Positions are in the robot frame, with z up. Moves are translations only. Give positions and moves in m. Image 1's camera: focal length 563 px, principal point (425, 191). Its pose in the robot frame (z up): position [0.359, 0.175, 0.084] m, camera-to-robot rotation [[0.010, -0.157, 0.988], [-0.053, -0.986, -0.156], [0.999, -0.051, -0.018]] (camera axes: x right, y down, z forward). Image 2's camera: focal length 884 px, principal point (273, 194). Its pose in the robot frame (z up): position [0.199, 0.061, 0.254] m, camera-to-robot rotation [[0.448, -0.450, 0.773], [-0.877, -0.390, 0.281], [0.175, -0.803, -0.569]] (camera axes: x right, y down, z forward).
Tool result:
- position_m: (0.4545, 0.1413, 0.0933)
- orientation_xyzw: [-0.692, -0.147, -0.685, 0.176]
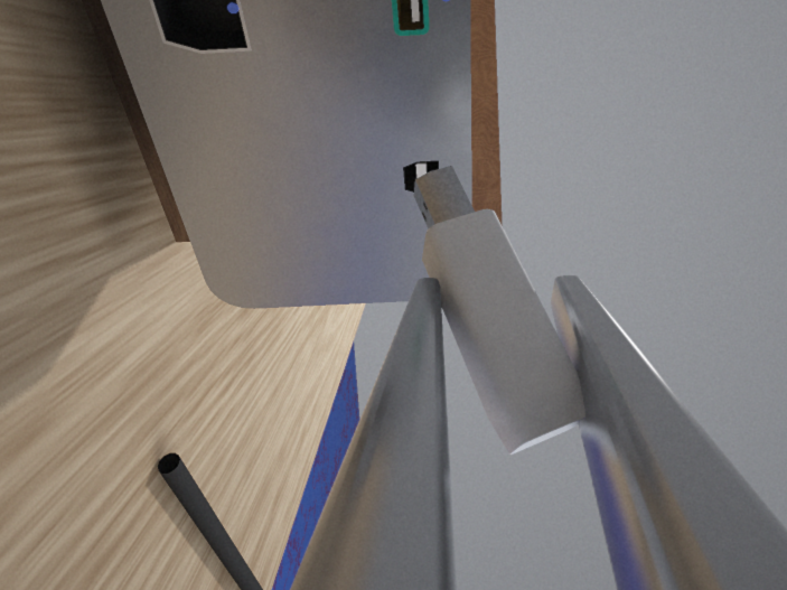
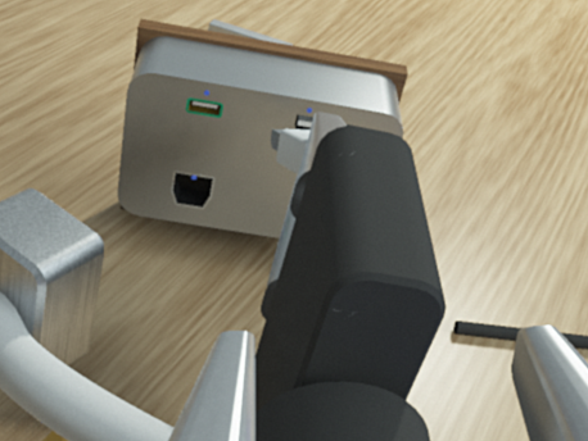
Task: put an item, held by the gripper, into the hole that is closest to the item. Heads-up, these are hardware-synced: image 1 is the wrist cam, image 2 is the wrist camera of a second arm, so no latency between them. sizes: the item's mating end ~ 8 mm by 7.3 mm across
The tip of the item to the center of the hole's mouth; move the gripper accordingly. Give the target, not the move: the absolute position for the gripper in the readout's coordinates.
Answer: (0.4748, 0.1394, 0.0909)
